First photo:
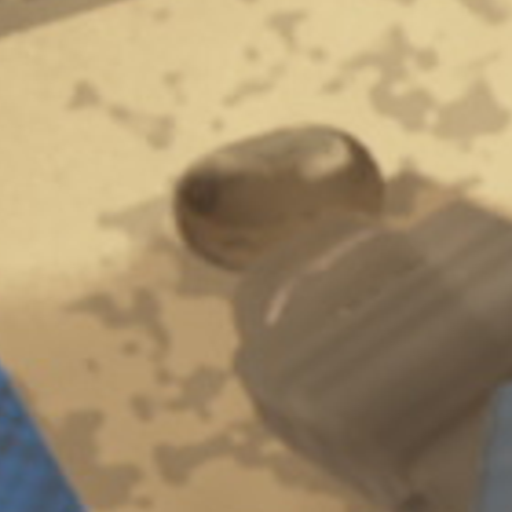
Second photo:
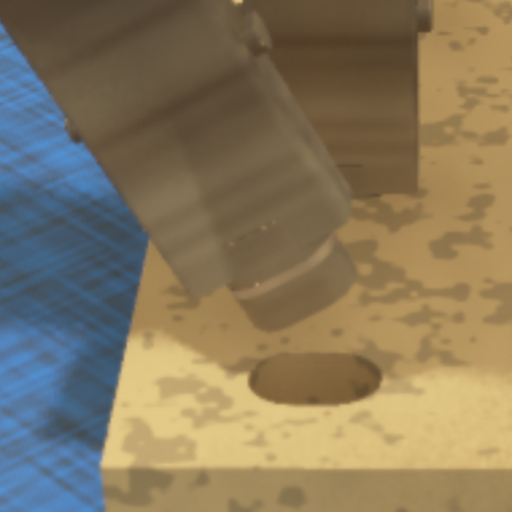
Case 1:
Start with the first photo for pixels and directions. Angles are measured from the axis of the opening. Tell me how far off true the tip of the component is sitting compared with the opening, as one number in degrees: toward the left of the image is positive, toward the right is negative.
27°
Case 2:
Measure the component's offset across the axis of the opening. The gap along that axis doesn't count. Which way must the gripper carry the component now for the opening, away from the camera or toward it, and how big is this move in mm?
Toward the camera, 1.8 mm.
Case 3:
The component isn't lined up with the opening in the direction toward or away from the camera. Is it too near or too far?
Too far
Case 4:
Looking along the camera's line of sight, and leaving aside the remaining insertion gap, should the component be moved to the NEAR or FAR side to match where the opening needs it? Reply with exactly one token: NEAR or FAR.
NEAR
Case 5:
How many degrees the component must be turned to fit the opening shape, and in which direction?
2° clockwise
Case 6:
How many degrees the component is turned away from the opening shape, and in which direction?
2° counterclockwise
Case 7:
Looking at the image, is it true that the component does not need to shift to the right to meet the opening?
Yes
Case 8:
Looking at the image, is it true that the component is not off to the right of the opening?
No
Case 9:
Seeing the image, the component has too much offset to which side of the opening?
The right
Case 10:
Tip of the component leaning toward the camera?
No
